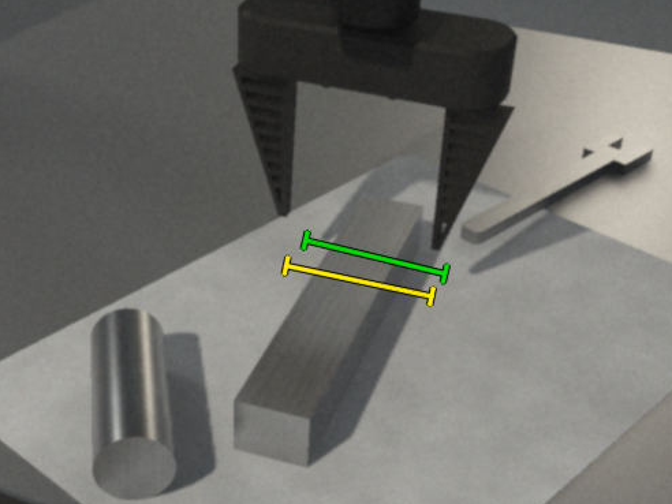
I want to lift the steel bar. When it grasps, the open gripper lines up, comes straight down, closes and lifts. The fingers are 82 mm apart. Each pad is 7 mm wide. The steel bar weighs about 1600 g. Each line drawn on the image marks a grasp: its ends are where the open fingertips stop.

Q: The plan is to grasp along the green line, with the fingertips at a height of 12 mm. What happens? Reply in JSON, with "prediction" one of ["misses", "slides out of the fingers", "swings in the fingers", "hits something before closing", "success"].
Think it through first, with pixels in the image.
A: Open fingertips: (305, 240) and (444, 273)
Way in: clear.
The fingers overlap it by 16 mm from their tips.
Width at the pads: 36 mm
Once gripped, the pads press on it head-on.
Weight: about 1600 g
Center of mass: (338, 314), 64 mm horizontally from the middle of where it's gripped
That's more twist than the pads can resist.
Answer: {"prediction": "swings in the fingers"}
